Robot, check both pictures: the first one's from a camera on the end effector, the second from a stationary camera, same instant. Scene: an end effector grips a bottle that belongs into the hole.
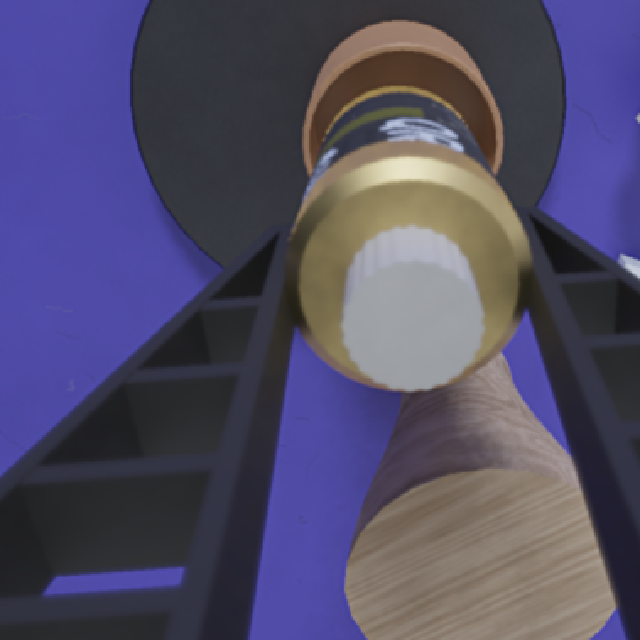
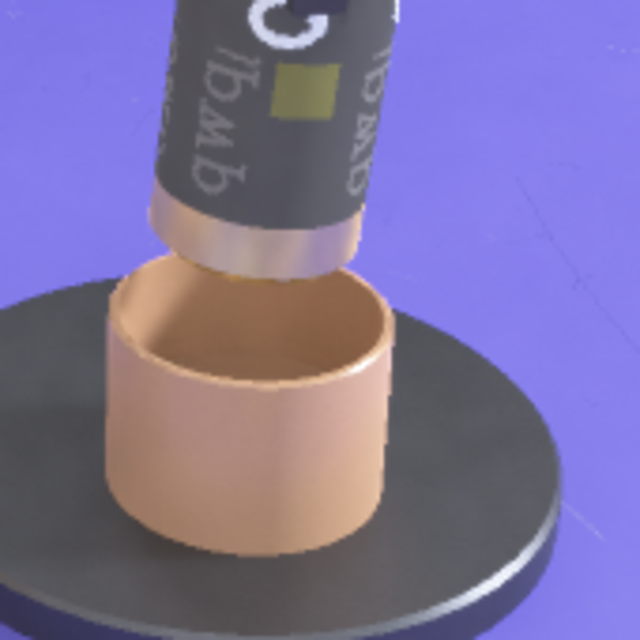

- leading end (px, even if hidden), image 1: (398, 164)
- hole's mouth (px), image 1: (403, 146)
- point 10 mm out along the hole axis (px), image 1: (404, 161)
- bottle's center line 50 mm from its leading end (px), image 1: (405, 244)
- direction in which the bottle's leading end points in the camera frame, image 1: [-0.04, -0.36, 0.93]
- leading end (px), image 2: (250, 240)
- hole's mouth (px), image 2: (249, 311)
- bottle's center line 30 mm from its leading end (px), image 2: (278, 55)
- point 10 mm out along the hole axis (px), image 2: (252, 252)
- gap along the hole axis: 11.4 mm
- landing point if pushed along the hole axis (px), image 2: (247, 306)
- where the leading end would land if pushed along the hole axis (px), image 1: (397, 147)
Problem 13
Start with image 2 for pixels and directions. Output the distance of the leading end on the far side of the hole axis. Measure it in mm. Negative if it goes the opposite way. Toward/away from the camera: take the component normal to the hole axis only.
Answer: 1.2
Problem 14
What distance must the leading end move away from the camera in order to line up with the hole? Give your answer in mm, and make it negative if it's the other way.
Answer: -1.2
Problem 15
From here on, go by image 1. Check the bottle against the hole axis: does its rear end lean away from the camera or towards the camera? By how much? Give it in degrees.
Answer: towards, 5 degrees
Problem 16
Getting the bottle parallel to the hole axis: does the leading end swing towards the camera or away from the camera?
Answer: towards
